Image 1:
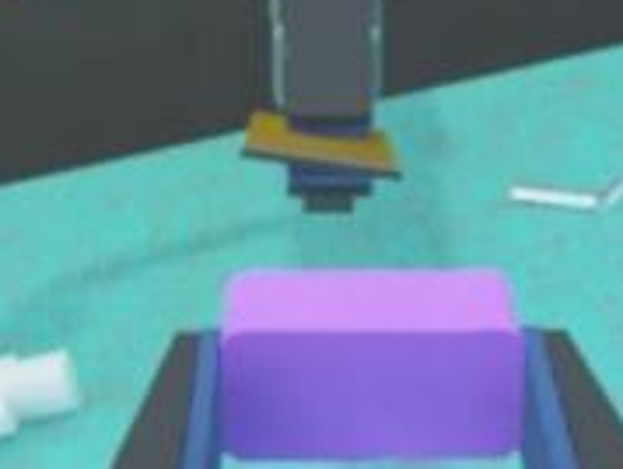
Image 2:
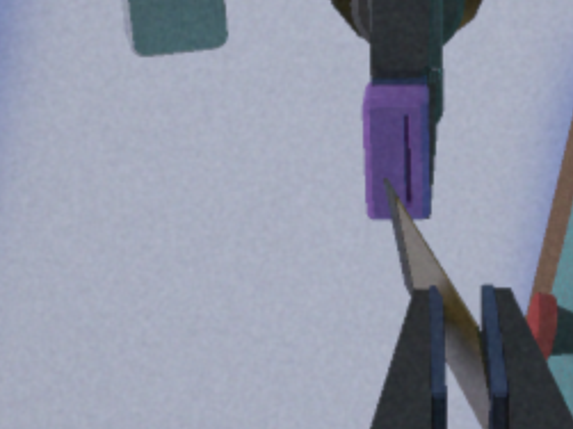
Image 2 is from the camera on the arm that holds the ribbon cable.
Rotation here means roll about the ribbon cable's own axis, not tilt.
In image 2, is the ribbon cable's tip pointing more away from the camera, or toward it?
away
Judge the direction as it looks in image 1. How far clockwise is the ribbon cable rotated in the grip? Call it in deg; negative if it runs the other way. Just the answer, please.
9
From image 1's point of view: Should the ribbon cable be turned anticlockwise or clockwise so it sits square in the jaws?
anticlockwise
